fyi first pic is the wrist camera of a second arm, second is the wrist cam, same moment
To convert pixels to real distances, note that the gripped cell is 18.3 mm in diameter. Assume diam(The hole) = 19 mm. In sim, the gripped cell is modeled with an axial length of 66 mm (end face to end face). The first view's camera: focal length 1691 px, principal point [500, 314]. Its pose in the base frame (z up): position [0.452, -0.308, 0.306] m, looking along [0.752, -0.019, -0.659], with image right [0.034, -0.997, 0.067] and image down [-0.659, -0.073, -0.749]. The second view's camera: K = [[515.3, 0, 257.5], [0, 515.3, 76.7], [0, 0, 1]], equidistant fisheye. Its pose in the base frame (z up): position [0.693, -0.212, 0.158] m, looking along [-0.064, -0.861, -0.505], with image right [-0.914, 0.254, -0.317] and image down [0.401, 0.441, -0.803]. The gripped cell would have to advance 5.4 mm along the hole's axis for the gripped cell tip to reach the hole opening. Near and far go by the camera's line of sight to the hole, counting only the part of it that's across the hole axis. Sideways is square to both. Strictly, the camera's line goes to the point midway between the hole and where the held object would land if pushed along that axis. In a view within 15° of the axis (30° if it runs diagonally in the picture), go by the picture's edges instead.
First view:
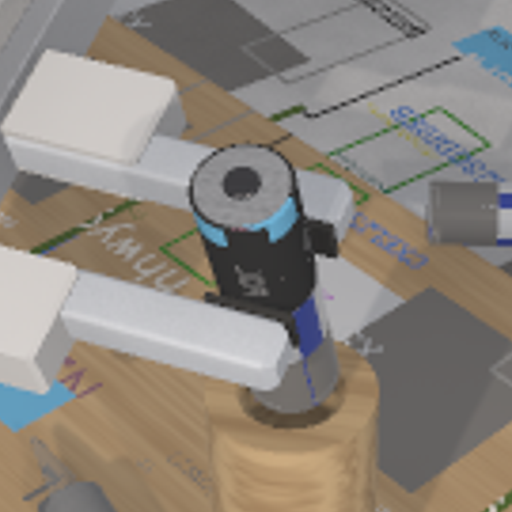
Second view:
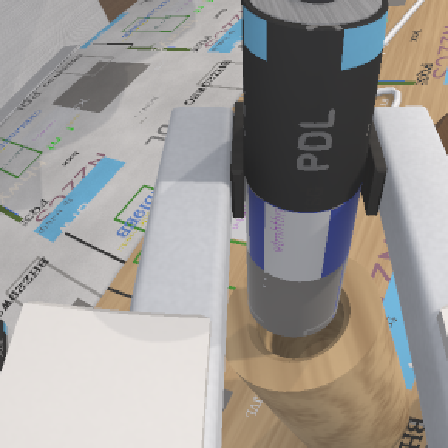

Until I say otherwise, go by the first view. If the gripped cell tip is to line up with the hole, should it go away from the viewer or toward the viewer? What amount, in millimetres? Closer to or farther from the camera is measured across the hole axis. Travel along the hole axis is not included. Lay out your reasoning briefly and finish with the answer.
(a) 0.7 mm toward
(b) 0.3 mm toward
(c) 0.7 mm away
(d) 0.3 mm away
The first view: lower end at [294, 373], hole at [291, 390]
The second view: lower end at [293, 299], hole at [298, 315]
Let g be the gap along the axis, d the offset away from the first view's camera, and s the offset to the right in the first view
s ≈ 0.5 mm
In the first view it looks 3.4 mm out along the axis: 0.72 g + 0.7 d = 3.4
In the second view it looks 0.7 mm across the axis (right is positive): -1.0 d - 0.04 s = 0.7
Solving: g = 5.4 mm, d = -0.7 mm
So: c

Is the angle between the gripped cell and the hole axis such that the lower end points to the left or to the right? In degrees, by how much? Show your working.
Lower end at [294, 373]
50 mm back along its center line: [255, 235]
If it were straight, that would be at [290, 173]
The difference has a component of 35.2 px to the left
At about 5.66 px/mm, that's 35.2 / 5.66 = 6.2 mm
Its upper end leans asin(6.2 / 50) = 7° that way, so its lower end points to the right
So: right, 7°

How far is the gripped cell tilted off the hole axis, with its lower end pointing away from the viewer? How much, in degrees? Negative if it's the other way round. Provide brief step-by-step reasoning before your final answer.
Lower end at [294, 373]
50 mm back along its center line: [255, 235]
If it were straight, that would be at [290, 173]
The difference has a component of 50.2 px toward the viewer
At about 3.45 px/mm, that's 50.2 / 3.45 = 14.6 mm
Its upper end leans asin(14.6 / 50) = 17° that way, so its lower end points away from the viewer
So: +17

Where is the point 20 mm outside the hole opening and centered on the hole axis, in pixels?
[290, 316]

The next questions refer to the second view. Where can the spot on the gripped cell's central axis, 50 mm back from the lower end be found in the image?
[309, 95]

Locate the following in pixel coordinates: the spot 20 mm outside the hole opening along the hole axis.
[269, 262]

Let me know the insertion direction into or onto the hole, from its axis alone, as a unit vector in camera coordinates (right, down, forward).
[0.32, 0.80, 0.50]

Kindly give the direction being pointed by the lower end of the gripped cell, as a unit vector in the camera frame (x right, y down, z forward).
[0.00, 0.85, 0.53]

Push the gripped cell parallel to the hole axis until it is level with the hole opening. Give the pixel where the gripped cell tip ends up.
[299, 312]

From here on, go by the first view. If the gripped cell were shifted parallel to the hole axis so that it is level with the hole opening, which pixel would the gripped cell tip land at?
[294, 392]
